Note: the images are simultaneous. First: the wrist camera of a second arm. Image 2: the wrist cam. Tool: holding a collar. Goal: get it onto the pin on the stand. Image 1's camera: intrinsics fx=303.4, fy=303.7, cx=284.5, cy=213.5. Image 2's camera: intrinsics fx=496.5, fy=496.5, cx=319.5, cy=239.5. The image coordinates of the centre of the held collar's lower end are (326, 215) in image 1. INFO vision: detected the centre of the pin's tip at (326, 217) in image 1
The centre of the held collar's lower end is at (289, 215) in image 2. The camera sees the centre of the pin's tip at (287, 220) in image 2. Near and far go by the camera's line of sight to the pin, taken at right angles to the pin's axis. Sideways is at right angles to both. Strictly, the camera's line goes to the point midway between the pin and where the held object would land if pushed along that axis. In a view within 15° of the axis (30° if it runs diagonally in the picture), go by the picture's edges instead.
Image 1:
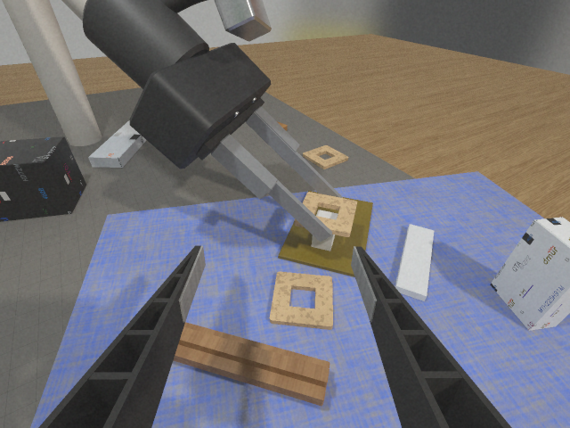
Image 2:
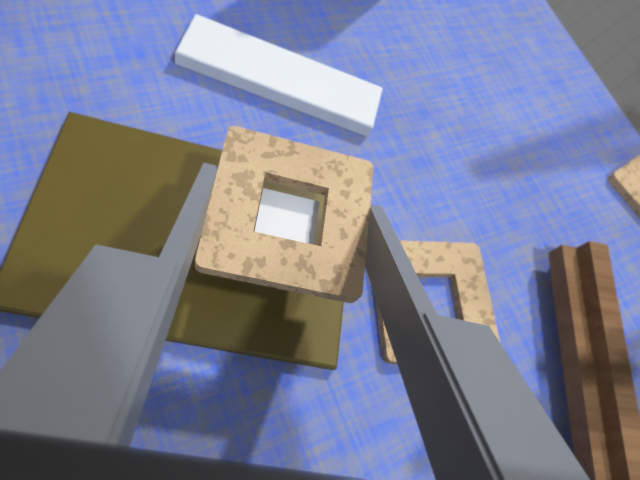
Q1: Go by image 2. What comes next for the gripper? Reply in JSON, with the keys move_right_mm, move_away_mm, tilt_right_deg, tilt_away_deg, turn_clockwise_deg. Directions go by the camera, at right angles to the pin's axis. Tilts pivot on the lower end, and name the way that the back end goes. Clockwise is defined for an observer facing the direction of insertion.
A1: {"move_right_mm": 0.0, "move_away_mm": -0.1, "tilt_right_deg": 0, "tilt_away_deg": 0, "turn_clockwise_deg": 0}
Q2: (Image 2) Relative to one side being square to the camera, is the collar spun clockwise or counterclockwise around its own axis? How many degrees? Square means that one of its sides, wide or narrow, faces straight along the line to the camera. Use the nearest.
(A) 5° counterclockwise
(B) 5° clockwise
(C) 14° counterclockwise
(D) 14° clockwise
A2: C
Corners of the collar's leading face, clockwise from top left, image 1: (307, 195), (356, 205), (349, 238), (293, 225)
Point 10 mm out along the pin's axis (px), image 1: (327, 208)
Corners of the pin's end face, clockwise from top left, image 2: (263, 188), (319, 201), (312, 253), (252, 240)
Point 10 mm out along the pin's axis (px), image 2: (294, 205)
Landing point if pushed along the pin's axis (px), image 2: (287, 220)
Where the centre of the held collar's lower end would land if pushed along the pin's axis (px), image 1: (326, 217)
